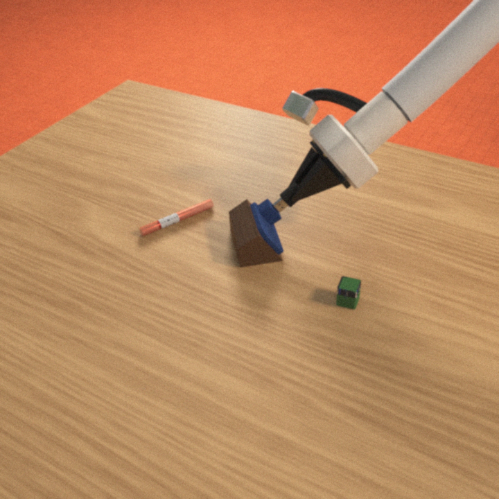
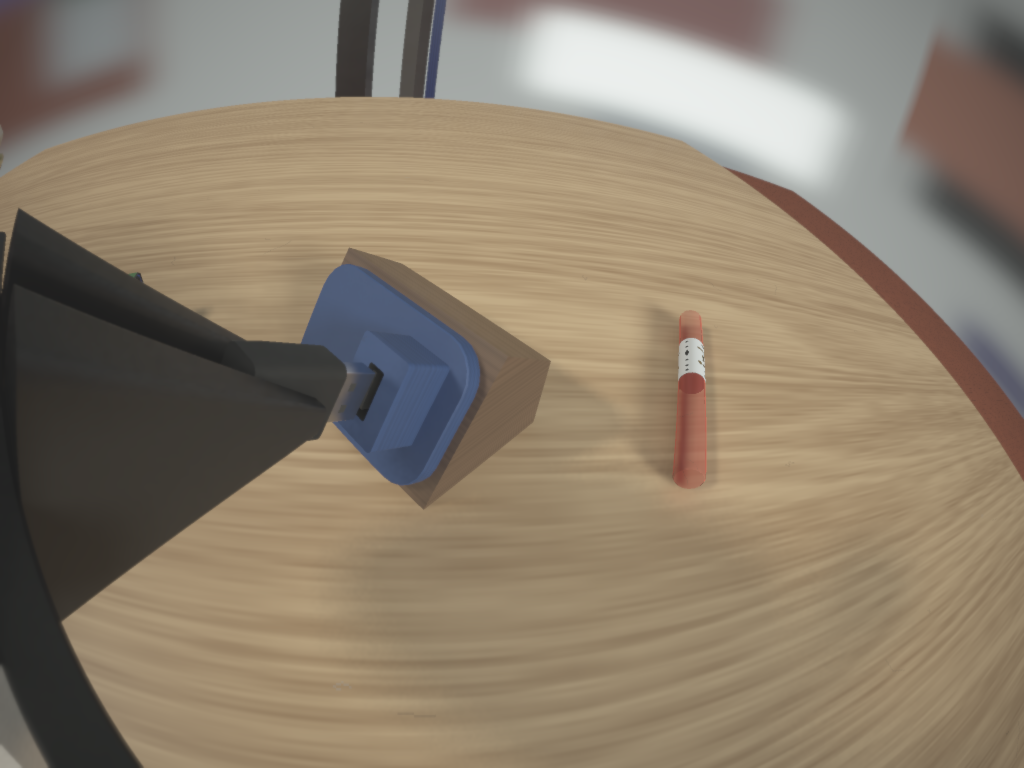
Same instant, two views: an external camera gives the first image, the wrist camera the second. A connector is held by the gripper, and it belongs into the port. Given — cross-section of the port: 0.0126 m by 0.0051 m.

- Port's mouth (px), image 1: (274, 208)
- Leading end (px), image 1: (276, 208)
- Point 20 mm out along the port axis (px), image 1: (289, 198)
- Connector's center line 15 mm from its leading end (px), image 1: (286, 199)
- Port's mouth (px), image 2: (366, 392)
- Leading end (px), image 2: (358, 391)
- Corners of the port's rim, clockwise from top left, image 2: (370, 361), (384, 373), (363, 422), (350, 409)
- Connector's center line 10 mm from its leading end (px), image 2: (326, 392)
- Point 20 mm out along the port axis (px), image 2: (291, 393)
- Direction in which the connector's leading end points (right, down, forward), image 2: [0.36, -0.01, 0.93]
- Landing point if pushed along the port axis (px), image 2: (363, 391)
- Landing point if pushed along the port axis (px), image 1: (275, 209)
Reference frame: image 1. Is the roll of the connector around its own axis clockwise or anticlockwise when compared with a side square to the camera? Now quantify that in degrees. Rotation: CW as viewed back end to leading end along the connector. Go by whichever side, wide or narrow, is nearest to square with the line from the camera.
Unclear from this view: somewhere between 23° anticlockwise and 65° anticlockwise. I'd look again from closer, or from another side.
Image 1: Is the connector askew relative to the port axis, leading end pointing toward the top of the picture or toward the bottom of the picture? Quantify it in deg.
6° down
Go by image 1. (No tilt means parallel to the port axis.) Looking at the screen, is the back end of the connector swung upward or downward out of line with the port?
upward
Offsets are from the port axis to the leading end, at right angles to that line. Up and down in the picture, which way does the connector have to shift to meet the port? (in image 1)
Up
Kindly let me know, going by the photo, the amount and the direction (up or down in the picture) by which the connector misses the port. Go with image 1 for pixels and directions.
Down, 0.9 mm
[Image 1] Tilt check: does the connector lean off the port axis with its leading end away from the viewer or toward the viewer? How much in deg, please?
3° toward
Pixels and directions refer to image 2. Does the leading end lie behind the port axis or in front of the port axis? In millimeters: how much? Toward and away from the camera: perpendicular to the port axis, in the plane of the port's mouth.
1.0 mm behind
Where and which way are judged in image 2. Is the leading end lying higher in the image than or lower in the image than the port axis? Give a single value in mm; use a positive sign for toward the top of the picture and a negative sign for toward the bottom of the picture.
0.2
